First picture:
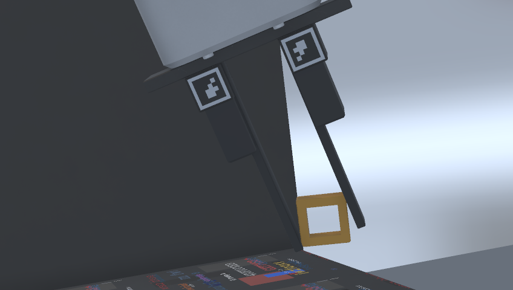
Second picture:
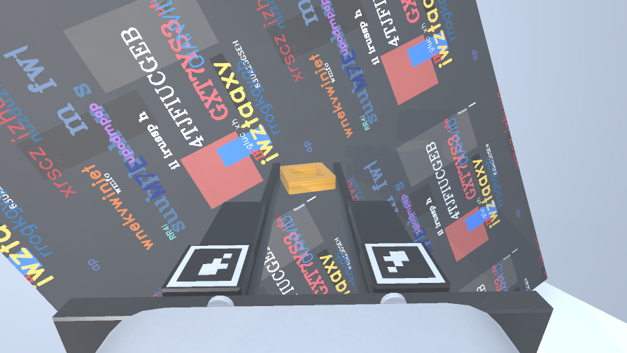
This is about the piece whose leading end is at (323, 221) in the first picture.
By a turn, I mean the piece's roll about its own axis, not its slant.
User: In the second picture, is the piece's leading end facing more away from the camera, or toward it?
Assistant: Away

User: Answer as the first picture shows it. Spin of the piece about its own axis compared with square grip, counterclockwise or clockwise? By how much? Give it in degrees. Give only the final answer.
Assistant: 16 degrees clockwise
